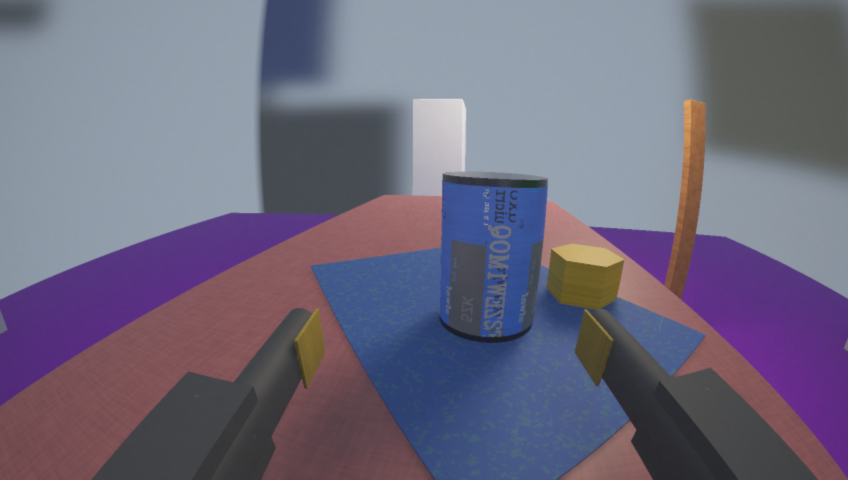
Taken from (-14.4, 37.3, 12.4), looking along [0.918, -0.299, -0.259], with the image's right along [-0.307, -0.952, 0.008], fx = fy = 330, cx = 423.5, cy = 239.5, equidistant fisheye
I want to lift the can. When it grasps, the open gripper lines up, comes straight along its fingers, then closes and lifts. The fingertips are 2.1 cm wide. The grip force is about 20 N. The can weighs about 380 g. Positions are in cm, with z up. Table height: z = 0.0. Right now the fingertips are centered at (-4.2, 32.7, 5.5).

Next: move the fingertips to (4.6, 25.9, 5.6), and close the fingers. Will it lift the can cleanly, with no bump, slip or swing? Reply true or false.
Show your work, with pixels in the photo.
Open fingertips: (418, 253) and (564, 254)
Their height above the table: 5.6 cm
Way in: clear.
The fingers overlap it by 2.6 cm from their tips.
Width at the pads: 6.9 cm
Once gripped, the pads press on it about 20° from head-on.
Weight: about 380 g
Center of mass: (491, 250)
The pads can hold that.
Answer: true
